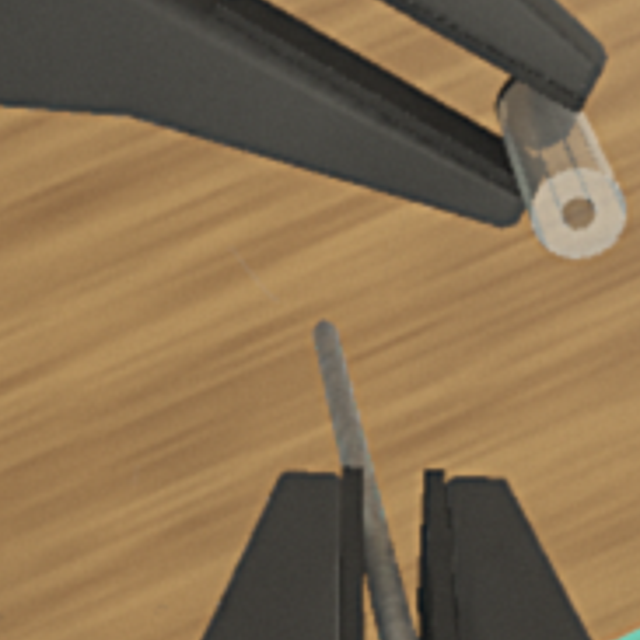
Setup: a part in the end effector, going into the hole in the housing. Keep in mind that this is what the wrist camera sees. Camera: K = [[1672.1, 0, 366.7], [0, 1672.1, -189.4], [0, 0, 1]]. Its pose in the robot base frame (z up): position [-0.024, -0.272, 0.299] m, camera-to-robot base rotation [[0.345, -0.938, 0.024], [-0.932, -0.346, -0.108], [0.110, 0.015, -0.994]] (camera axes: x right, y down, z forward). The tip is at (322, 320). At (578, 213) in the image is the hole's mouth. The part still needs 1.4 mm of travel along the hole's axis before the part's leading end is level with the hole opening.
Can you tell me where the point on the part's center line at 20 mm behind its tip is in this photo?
(347, 427)

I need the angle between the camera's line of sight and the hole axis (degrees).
26°

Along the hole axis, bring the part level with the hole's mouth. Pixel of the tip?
(321, 311)

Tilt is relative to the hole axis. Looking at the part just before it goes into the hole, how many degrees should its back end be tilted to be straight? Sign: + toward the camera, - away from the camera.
-7°

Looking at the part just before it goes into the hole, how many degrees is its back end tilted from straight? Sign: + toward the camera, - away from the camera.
+7°

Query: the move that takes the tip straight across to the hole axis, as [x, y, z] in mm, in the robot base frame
[14.1, -15.7, 2.6]

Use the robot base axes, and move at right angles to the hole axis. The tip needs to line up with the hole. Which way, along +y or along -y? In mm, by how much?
-y, 15.7 mm

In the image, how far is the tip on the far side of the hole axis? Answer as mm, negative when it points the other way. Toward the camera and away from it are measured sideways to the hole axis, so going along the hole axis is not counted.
3.6

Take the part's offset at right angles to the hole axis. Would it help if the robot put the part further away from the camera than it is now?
No

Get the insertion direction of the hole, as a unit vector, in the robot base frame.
[0.18, 0.00, -0.98]

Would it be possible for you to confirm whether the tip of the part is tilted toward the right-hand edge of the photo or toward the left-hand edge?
It is tilted toward the left-hand edge.

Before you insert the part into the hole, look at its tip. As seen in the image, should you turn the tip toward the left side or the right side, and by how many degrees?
The right side, 5 degrees
